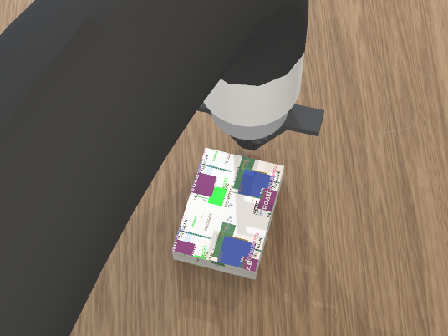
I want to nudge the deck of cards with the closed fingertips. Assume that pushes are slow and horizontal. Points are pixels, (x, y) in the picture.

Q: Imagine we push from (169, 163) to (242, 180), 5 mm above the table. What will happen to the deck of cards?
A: It slides, and turns clockwise by about 35° (seen from above).
